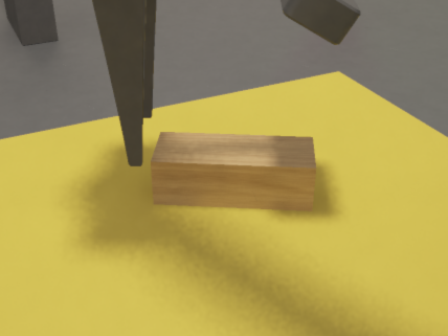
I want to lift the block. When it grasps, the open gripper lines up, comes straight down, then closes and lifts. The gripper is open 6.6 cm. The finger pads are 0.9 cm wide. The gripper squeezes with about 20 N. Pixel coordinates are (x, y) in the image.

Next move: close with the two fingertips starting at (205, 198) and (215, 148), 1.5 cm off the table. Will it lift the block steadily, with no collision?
Yes.
